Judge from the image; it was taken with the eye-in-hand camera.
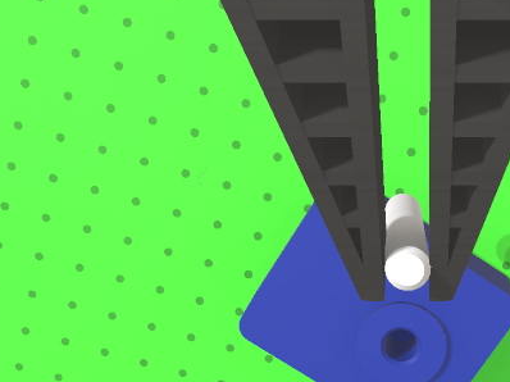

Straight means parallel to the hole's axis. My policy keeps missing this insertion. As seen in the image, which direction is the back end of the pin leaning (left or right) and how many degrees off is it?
Right, 2 degrees
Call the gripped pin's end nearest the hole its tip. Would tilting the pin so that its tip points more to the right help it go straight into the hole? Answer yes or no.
yes
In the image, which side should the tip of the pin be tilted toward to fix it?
Right
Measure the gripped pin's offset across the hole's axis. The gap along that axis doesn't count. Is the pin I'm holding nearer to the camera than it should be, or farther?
It's nearer than it should be.
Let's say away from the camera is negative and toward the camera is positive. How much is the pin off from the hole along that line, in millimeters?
+38.4 mm
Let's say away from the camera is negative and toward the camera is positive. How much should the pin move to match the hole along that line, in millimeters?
-38.4 mm
